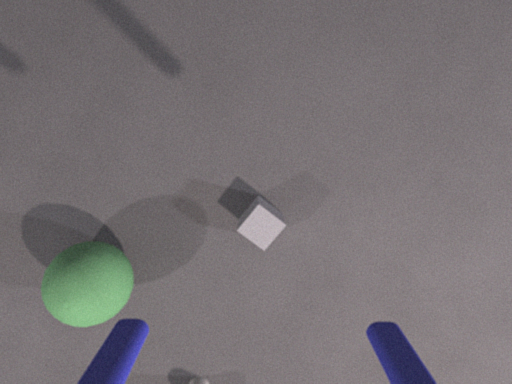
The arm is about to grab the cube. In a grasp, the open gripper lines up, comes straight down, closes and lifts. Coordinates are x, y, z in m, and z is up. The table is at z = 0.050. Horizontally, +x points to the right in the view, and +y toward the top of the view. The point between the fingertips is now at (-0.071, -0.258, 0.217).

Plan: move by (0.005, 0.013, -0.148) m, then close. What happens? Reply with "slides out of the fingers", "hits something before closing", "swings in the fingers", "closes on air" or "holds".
slides out of the fingers
